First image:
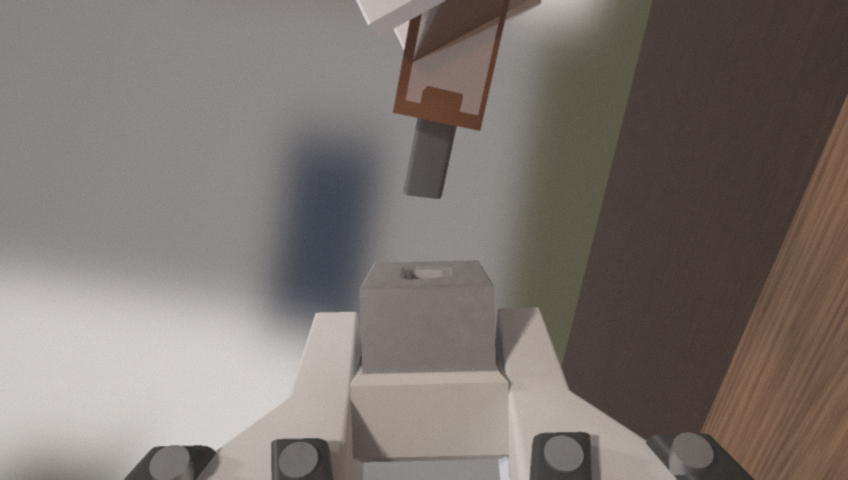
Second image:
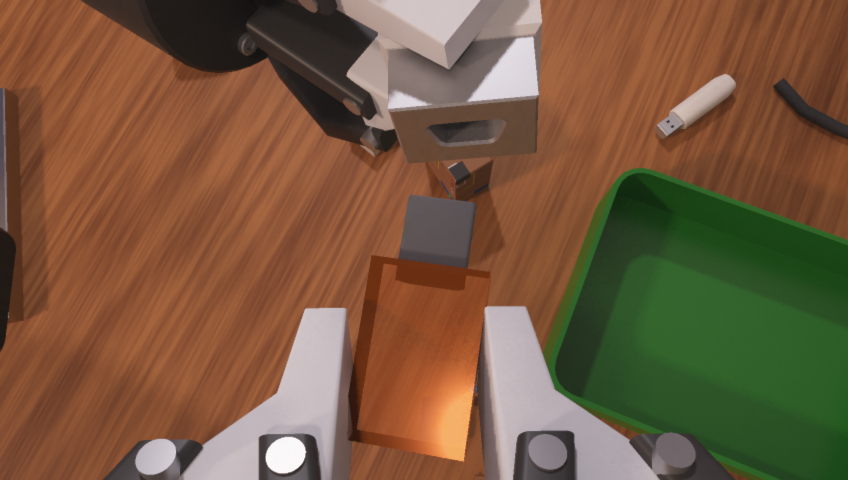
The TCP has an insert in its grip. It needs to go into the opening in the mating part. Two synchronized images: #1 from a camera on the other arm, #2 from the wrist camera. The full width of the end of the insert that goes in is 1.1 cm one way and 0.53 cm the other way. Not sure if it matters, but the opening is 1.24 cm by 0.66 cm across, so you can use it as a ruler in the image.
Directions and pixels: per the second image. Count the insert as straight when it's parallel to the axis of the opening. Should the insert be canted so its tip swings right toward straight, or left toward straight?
Left
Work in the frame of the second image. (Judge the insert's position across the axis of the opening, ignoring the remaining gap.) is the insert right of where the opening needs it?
no
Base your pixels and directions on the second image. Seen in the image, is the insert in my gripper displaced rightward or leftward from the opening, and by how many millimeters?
Leftward, 4.2 mm
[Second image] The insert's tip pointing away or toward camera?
toward
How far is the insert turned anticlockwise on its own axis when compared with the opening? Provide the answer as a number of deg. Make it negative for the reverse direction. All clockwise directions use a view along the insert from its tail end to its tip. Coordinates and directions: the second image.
-2.6
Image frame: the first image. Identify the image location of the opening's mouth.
(426, 271)
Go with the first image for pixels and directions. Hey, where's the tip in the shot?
(424, 189)
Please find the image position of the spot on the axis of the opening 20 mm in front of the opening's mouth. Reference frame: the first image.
(423, 137)
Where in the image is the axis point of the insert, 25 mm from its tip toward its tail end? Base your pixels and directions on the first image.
(461, 6)
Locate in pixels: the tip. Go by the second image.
(443, 201)
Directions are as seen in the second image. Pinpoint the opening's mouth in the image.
(466, 133)
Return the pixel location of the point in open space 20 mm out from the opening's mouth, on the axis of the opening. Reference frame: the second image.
(471, 243)
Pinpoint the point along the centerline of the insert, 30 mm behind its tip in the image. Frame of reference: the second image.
(415, 388)
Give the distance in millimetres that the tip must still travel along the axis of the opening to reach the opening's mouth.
12.4 mm
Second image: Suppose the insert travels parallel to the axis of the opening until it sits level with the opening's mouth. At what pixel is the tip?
(441, 135)
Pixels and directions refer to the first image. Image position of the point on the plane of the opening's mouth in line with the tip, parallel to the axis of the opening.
(426, 276)
